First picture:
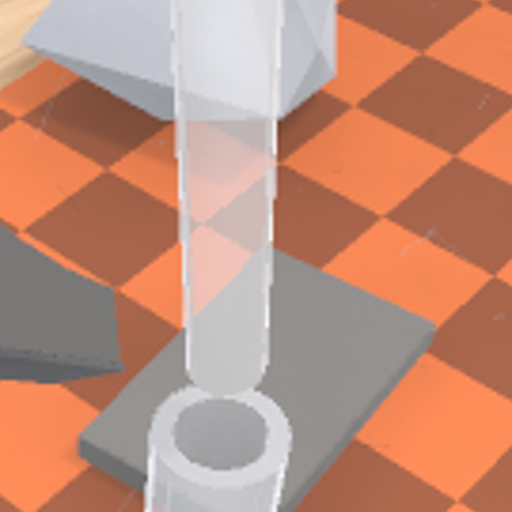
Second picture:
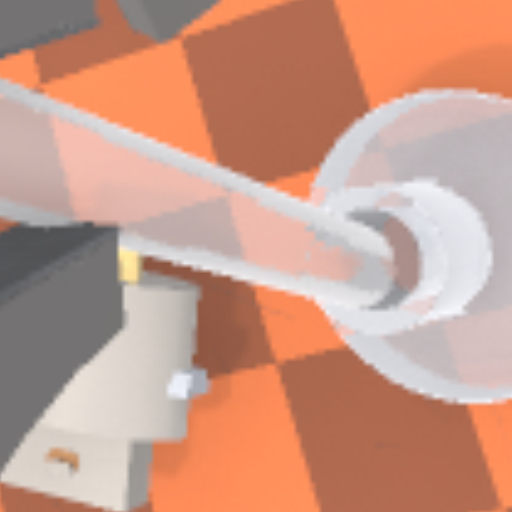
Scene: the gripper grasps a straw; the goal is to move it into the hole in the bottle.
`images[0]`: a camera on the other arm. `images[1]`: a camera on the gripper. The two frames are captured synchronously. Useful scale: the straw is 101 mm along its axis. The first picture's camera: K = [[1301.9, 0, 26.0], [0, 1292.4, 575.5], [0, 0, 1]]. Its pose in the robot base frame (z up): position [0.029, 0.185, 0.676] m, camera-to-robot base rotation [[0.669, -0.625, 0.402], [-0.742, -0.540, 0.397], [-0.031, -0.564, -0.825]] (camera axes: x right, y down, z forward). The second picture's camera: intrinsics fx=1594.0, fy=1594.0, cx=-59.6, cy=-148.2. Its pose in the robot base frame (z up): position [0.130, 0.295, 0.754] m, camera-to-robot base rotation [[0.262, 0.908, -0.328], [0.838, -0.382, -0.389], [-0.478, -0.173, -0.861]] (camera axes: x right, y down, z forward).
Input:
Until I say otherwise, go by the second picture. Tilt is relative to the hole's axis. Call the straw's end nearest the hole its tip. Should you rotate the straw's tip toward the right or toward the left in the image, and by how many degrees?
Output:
Toward the left, 2°
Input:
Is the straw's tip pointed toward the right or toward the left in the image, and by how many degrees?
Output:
Toward the right, 2°
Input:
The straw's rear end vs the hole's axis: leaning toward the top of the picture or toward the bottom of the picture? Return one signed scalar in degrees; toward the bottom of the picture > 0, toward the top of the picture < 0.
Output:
-8
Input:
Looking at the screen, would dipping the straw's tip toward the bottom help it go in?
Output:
No
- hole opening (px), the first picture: (220, 433)
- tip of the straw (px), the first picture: (226, 363)
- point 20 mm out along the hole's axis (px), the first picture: (236, 322)
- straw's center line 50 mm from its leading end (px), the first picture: (226, 21)
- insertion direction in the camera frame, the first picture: [0.03, 0.56, 0.83]
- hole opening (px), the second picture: (371, 259)
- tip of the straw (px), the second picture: (354, 265)
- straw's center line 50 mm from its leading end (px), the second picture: (194, 212)
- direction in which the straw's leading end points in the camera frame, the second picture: [0.51, 0.31, 0.80]
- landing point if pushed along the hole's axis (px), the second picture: (379, 261)
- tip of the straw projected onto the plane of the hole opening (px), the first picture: (217, 428)
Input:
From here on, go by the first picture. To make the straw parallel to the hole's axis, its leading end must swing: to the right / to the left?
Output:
left
